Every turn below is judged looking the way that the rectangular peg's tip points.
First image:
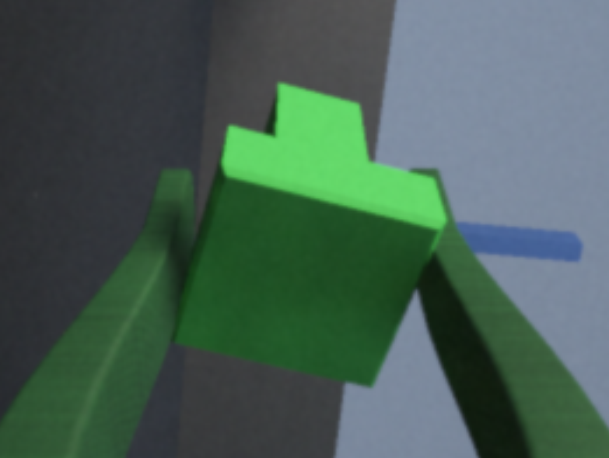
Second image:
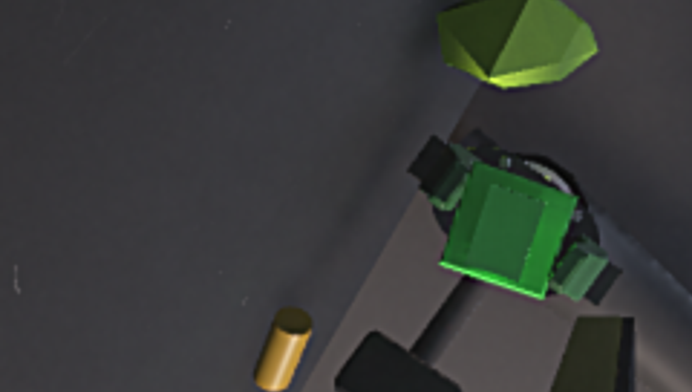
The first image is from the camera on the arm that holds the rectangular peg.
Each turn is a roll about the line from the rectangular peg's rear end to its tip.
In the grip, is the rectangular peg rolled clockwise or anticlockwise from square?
clockwise
